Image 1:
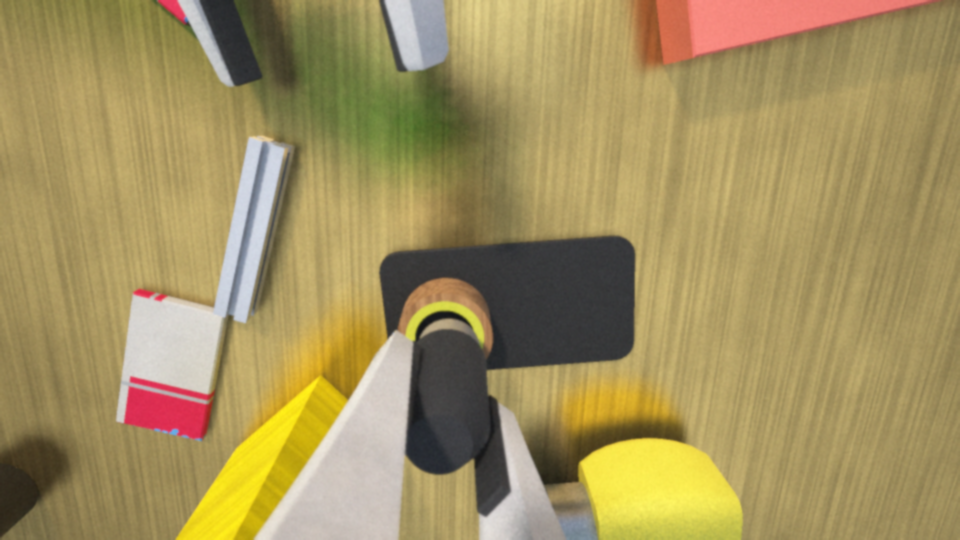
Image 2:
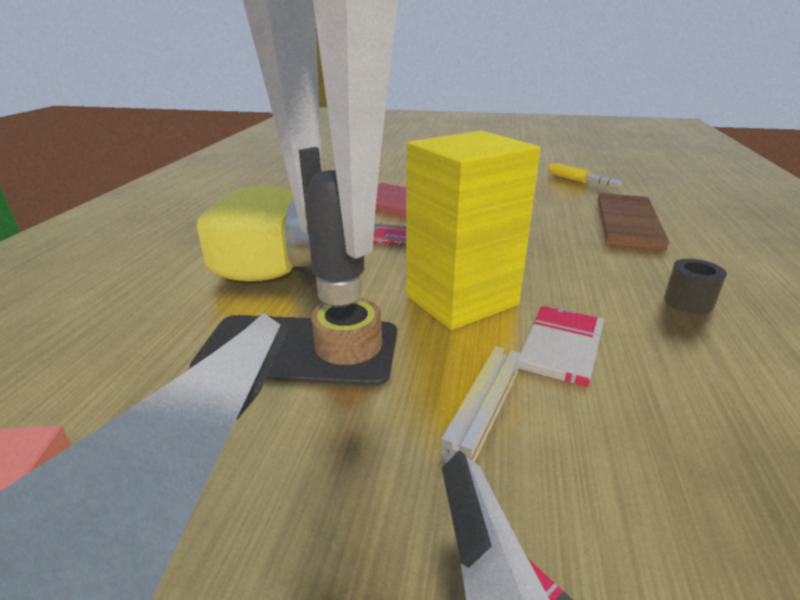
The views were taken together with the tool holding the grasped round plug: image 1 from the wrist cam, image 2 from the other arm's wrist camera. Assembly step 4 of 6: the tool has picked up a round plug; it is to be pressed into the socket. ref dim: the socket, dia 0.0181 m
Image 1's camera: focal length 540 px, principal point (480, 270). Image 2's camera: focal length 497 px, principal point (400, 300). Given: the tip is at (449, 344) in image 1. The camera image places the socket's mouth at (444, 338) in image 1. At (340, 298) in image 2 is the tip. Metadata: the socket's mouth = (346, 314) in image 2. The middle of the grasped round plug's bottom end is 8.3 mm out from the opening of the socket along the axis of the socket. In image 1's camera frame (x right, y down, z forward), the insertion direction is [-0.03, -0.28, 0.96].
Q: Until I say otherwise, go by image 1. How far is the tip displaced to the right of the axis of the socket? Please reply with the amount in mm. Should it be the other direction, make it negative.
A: 1.4

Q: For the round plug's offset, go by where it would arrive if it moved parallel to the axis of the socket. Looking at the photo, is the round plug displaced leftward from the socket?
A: No

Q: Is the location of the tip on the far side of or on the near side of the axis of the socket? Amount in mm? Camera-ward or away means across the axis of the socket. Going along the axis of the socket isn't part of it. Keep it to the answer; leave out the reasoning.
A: Near side, 1.8 mm

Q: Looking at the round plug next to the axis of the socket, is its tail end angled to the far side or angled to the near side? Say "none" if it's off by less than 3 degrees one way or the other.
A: none

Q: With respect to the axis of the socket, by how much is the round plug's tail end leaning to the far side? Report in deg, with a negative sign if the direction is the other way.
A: -1

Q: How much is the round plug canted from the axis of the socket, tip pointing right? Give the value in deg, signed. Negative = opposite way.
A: 1
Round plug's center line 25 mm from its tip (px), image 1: (445, 385)
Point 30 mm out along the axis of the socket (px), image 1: (441, 387)
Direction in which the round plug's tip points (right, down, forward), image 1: [-0.01, -0.25, 0.97]
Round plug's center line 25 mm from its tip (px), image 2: (336, 242)
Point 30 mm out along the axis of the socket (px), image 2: (341, 247)
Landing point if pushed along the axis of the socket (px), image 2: (341, 316)
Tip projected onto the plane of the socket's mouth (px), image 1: (450, 333)
